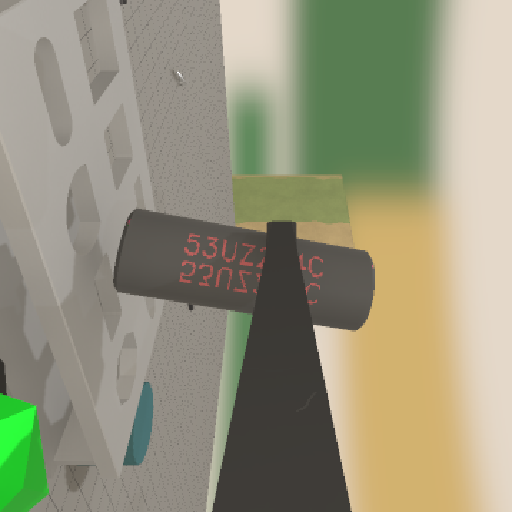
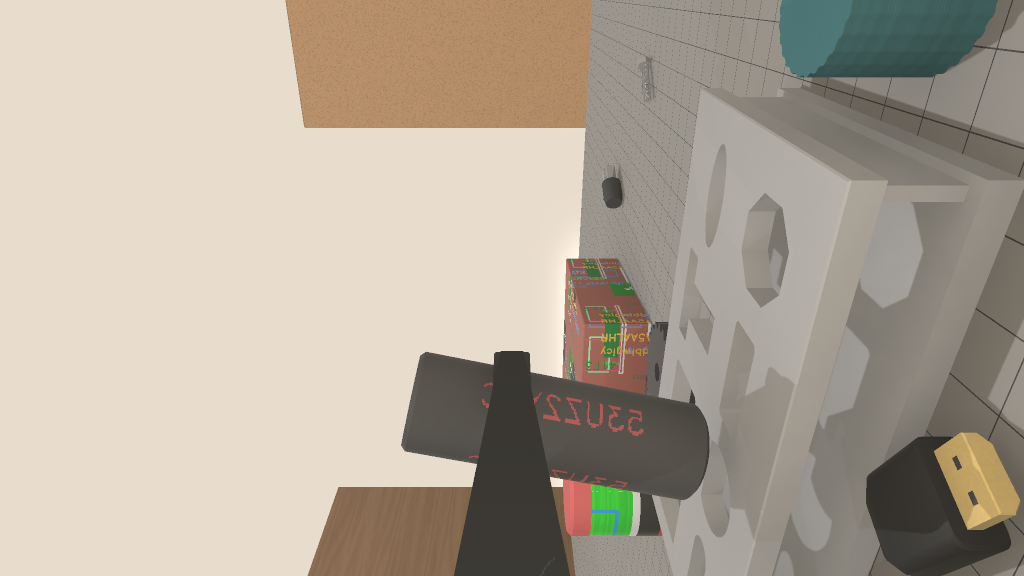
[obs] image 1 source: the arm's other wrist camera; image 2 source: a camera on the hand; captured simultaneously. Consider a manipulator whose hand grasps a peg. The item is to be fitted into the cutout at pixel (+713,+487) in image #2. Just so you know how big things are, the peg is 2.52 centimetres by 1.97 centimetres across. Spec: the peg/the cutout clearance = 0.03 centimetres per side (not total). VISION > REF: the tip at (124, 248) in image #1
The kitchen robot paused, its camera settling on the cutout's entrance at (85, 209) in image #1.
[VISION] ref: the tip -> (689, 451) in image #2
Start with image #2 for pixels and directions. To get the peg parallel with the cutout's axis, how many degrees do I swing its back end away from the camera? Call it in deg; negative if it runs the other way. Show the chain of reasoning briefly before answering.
If it were straight, the peg would be seen about 74° from end-on
It's seen about 65° from end-on
Its back end leans 74 - 65 = 9° toward the camera, so its tip points away from the camera
Final answer: 9
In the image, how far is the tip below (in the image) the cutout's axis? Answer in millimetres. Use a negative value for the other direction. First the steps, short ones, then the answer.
Tip at (689, 451), cutout at (713, 487)
Gap along the axis ≈ 8.9 mm
Pushed straight in, it lands at (722, 451)
Its miss has a component of 36.3 px up in the image
Scale that way ≈ 3.86 px/mm
Offset = 36.3 / 3.86 = 9.4 mm
Final answer: -9.4
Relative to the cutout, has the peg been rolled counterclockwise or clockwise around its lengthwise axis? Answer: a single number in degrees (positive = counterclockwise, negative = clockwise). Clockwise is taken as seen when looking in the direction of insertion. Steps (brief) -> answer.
Across its tip, its midline runs from (673, 480) to (705, 420)
Matched to the cutout, that would run from (674, 482) to (705, 418)
So it's rolled about 3° clockwise
Final answer: -3
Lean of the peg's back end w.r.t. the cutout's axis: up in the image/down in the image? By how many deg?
up, 9 deg
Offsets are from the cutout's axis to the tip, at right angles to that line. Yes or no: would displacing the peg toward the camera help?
No
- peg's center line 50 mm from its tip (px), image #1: (286, 277)
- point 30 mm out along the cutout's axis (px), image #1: (190, 209)
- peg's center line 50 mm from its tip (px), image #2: (505, 417)
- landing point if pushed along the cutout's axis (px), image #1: (94, 248)
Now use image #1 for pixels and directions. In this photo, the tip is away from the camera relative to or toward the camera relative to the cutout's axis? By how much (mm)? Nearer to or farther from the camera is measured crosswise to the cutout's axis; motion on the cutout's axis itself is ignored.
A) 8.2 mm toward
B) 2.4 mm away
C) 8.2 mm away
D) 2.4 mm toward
C
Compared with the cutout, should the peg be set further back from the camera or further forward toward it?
Further forward
